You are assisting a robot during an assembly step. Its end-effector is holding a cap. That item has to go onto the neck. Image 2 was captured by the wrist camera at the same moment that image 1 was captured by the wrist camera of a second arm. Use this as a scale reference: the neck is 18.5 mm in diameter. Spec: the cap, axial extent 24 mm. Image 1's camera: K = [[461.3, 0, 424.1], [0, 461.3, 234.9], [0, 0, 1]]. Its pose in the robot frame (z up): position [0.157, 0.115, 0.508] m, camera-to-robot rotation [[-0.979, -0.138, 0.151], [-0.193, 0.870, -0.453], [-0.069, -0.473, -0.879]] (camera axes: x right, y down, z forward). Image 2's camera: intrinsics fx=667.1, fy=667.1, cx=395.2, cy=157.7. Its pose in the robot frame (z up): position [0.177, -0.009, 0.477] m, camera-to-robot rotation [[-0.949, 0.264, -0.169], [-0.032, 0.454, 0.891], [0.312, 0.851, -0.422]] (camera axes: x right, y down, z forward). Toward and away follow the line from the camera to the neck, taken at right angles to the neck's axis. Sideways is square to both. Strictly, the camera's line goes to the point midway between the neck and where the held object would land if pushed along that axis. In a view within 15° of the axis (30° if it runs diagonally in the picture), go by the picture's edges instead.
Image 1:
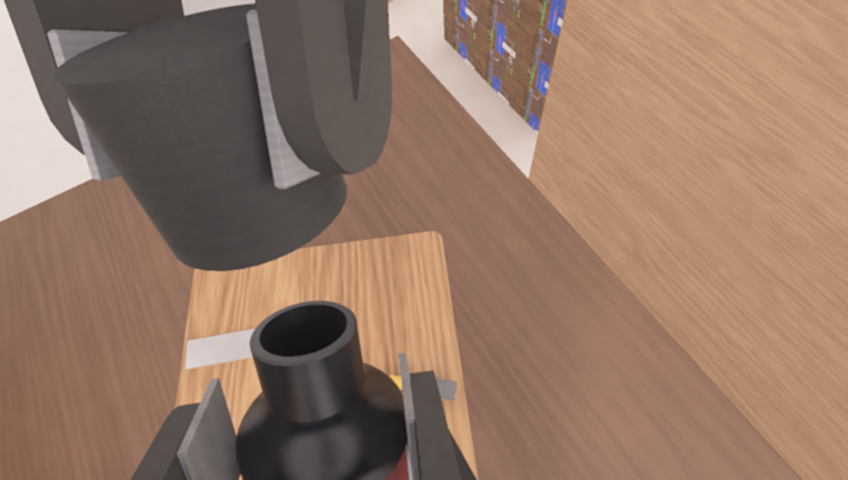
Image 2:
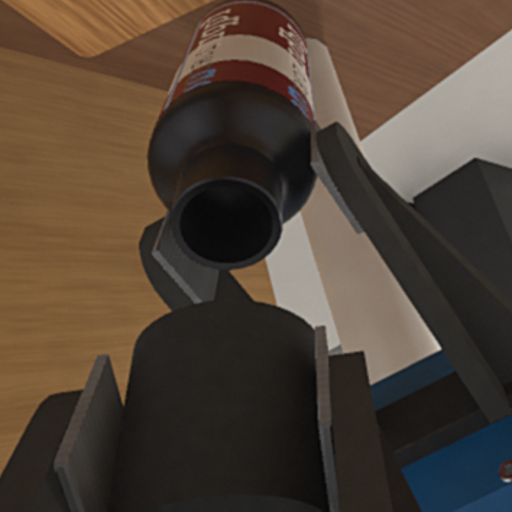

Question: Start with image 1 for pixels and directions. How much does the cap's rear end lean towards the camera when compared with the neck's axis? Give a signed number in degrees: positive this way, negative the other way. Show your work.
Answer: If it were straight, the cap would be seen about 71° from end-on
It's seen about 60° from end-on
Its rear end leans 71 - 60 = 11° nearer to the camera, so its leading end points further from the camera
=> +11

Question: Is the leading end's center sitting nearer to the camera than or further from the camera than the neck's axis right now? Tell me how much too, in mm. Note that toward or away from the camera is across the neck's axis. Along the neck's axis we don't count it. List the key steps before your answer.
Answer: Image 1: leading end at [261, 211], neck at [304, 328]
Image 2: leading end at [229, 352], neck at [226, 226]
Let g be the gap along the axis, d the offset away from image 1's camera, and s the offset to the right in image 1
s ≈ -2.4 mm
In image 1 it looks 17.5 mm out along the axis: 0.83 g + 0.56 d + 0.01 s = 17.5
In image 2 it looks 17.2 mm out along the axis: 0.54 g - 0.49 d - 0.68 s = 17.2
Solving: g = 24.4 mm, d = -4.9 mm
=> 4.9 mm nearer
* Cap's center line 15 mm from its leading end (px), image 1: [214, 113]
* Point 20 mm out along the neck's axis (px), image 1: [281, 224]
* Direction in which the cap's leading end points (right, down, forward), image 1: [0.16, 0.76, 0.63]
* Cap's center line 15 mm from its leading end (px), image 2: [224, 461]
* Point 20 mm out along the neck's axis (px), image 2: [216, 302]
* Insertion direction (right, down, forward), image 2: [-0.15, -0.45, 0.88]
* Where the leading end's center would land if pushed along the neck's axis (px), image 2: [239, 251]
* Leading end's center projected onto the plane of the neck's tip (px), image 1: [293, 348]

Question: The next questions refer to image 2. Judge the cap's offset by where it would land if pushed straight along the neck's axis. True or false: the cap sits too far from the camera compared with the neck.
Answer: True
